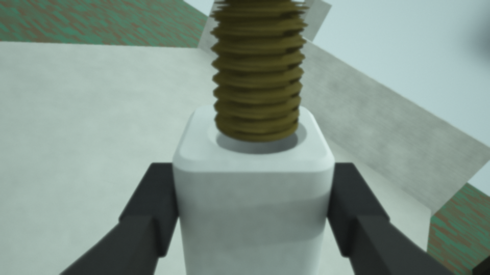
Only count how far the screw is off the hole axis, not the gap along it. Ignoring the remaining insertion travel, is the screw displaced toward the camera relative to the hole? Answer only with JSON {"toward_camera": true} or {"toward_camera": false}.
{"toward_camera": true}
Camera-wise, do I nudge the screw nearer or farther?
farther
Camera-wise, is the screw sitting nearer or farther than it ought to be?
nearer
